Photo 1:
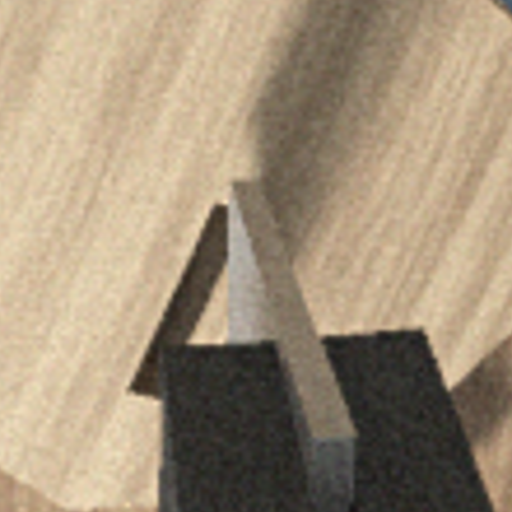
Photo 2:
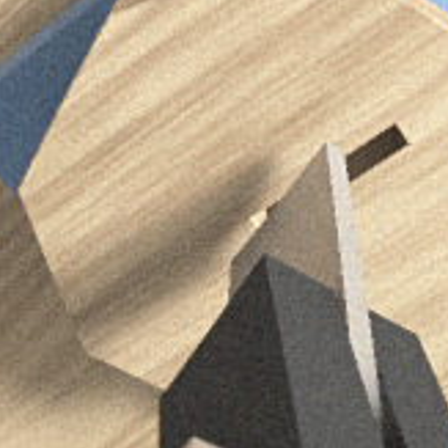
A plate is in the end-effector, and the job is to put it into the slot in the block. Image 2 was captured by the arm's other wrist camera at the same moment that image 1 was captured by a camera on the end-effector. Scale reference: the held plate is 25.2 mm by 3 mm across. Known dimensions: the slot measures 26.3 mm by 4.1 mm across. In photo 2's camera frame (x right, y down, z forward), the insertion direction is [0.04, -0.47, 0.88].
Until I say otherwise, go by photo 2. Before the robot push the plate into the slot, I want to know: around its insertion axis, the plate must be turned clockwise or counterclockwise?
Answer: Clockwise
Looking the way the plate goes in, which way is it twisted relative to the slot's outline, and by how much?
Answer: Counterclockwise, 21°
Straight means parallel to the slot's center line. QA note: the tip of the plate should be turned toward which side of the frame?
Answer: Left
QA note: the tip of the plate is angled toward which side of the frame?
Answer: Right
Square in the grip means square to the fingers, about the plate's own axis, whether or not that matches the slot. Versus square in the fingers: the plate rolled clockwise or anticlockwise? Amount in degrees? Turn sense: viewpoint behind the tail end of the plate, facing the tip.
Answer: 0°
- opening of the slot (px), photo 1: [188, 304]
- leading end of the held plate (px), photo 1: [242, 285]
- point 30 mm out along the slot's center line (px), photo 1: [221, 462]
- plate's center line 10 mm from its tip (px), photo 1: [253, 325]
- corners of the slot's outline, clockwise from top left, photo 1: [215, 202], [250, 211], [161, 399], [127, 390]
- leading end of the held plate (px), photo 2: [284, 208]
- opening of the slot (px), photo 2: [329, 182]
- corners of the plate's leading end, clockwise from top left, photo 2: [326, 140], [343, 150], [246, 270], [230, 261]
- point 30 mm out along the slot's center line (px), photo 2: [354, 289]
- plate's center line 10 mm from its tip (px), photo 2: [285, 248]
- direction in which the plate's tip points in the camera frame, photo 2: [0.07, -0.56, 0.83]
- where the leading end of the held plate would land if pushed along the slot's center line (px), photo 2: [282, 192]
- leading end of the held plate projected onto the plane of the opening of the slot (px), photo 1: [235, 262]
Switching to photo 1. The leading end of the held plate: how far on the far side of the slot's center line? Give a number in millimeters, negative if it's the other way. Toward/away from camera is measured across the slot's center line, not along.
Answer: -4.0
